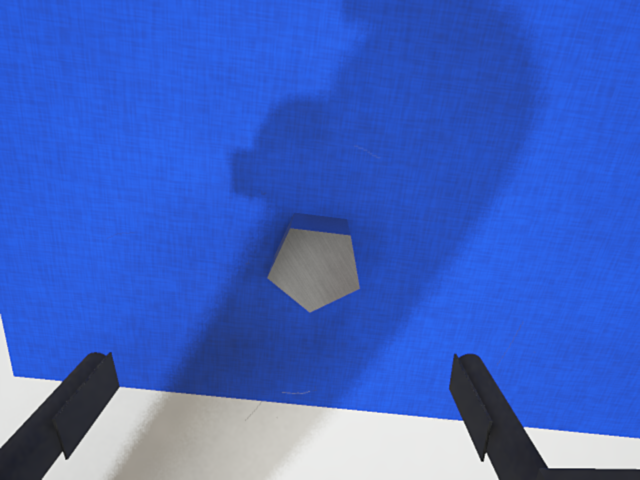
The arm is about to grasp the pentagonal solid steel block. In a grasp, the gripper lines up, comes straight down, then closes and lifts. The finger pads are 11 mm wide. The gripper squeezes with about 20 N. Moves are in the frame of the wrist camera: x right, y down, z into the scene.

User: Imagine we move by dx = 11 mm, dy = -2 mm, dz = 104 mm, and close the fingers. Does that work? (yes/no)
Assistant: no

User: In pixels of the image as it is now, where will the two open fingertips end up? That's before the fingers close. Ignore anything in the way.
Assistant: [243, 297] and [401, 297]

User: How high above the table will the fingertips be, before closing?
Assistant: 17 mm

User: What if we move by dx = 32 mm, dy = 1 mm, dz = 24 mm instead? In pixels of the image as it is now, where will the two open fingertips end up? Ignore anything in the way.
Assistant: [258, 345] and [525, 346]

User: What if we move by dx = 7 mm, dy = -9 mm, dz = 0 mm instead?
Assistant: [142, 334] and [477, 335]
